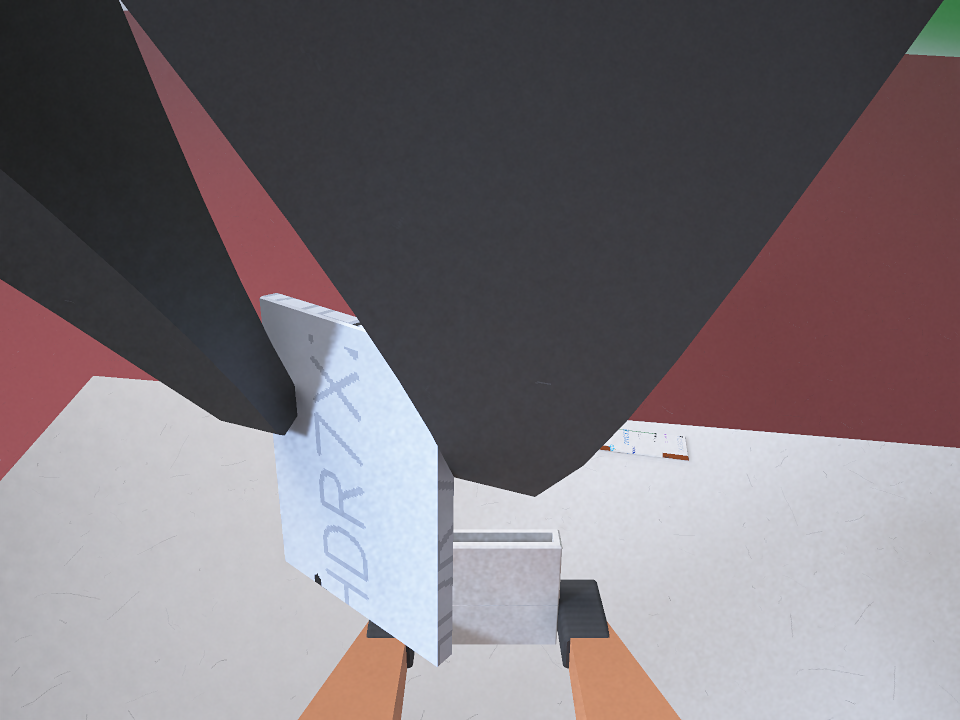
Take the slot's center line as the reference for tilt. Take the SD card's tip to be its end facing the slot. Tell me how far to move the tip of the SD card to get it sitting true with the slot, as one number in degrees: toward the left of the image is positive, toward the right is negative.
-2°
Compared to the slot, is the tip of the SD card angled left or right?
Left.
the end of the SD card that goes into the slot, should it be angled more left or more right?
right
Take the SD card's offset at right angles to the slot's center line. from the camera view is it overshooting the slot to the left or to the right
to the left
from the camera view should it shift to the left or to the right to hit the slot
to the right
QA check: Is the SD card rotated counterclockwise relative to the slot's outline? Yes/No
No
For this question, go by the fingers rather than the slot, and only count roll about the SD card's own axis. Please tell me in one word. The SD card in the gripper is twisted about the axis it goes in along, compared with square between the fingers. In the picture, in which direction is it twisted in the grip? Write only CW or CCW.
CW
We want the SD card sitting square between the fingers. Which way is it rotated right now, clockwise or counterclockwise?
Right now it's rotated clockwise, by 15°.
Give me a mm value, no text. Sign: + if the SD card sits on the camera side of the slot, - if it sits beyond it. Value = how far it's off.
44.7
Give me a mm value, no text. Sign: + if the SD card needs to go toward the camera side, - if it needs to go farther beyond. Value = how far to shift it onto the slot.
-44.7
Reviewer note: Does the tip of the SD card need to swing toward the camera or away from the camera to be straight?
The tip needs to swing 2° away from the camera.
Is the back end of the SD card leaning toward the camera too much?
No
